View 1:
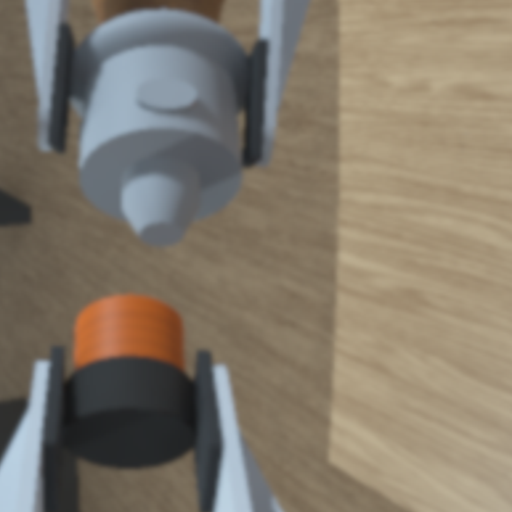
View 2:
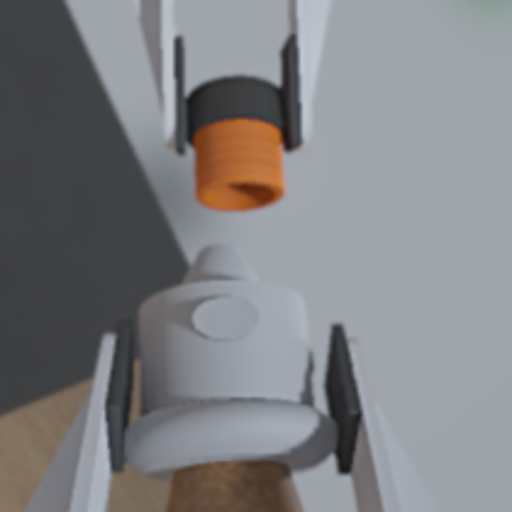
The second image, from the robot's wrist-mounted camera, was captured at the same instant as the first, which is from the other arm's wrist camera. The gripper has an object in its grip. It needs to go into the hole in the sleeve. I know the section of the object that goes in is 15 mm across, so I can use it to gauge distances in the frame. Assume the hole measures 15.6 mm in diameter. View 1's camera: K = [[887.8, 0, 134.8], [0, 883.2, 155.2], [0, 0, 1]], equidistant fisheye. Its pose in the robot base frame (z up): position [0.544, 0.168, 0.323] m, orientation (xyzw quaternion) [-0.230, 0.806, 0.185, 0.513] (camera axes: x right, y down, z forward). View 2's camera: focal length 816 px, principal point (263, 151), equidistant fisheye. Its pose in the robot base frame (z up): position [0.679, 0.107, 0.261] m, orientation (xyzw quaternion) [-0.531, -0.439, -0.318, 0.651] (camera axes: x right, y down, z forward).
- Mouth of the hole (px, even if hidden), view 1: (129, 325)
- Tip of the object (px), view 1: (161, 234)
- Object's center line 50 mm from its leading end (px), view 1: (159, 46)
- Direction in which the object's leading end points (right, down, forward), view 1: [-0.01, 0.78, -0.62]
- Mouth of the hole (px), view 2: (240, 197)
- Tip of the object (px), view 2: (219, 253)
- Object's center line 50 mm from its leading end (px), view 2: (233, 506)
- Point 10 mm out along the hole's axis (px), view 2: (243, 241)
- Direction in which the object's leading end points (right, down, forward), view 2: [-0.07, -0.84, 0.53]
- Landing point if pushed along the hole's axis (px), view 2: (215, 183)
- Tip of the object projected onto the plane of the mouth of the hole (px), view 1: (163, 298)

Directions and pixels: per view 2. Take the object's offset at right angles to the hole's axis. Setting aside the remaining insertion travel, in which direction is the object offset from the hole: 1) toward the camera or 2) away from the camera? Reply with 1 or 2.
1

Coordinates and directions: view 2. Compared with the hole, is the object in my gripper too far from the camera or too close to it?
It's too close to the camera.

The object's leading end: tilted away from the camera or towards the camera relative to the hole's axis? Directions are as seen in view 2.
Away

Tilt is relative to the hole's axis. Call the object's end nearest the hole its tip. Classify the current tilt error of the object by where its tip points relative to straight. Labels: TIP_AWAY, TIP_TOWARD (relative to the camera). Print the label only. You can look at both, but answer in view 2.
TIP_AWAY

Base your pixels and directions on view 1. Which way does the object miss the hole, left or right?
right
